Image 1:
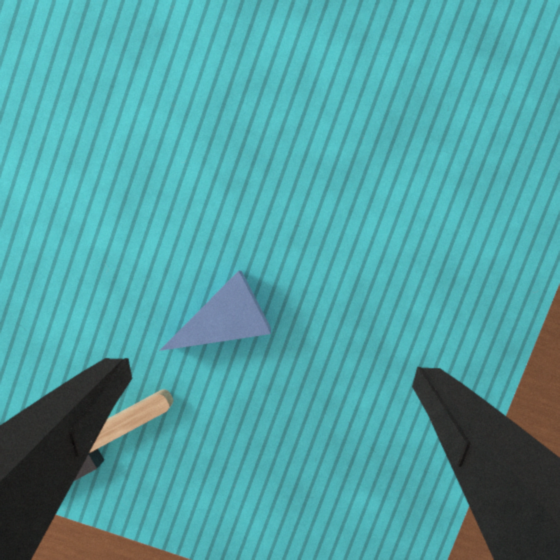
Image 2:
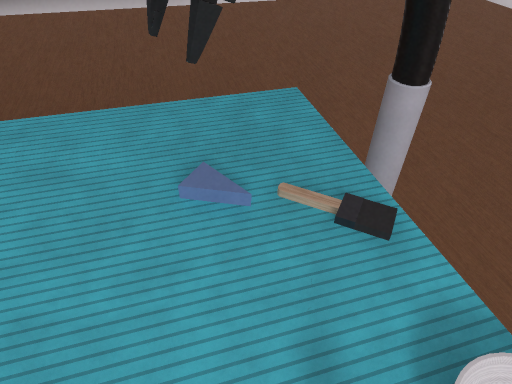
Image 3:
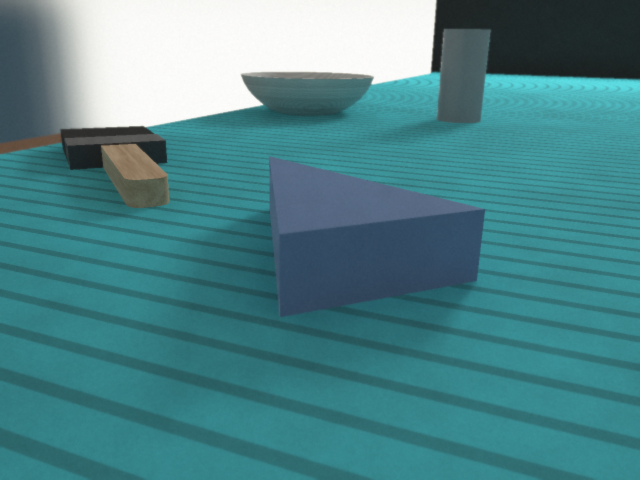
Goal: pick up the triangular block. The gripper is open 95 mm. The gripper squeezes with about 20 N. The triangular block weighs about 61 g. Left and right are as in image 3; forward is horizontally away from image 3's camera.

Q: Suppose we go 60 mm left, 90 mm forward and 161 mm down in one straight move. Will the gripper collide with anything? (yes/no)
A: no
